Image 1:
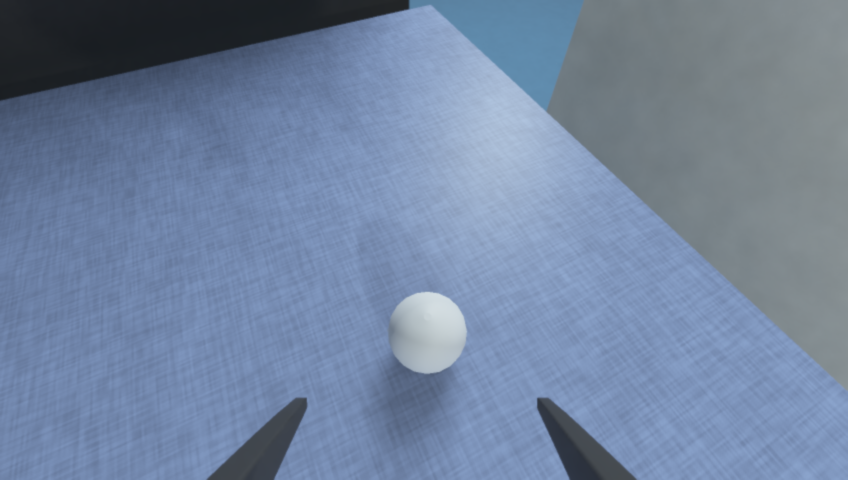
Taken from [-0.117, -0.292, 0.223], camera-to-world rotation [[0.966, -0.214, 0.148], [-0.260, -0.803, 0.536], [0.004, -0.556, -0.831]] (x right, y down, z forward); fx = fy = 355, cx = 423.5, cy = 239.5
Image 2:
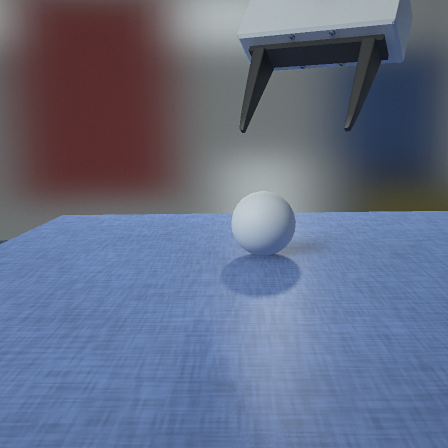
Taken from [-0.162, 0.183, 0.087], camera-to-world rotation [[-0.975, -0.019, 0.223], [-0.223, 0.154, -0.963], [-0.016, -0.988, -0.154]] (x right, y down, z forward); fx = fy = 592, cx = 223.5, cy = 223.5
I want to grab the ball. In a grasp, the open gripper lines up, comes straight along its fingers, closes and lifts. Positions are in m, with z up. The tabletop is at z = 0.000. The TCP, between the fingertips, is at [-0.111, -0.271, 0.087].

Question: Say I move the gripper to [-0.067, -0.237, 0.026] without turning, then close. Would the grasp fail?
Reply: Yes
